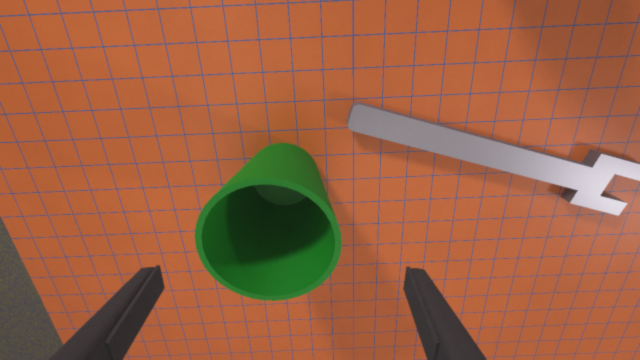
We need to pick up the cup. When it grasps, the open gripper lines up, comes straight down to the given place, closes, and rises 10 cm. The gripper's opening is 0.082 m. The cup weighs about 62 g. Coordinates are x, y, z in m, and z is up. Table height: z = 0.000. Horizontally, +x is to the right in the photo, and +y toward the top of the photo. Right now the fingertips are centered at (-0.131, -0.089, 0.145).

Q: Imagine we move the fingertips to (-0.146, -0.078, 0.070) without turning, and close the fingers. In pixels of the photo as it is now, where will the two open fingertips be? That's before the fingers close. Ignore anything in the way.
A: (189, 166) and (344, 168)

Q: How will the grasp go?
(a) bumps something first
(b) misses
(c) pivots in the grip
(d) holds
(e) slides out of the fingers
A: e
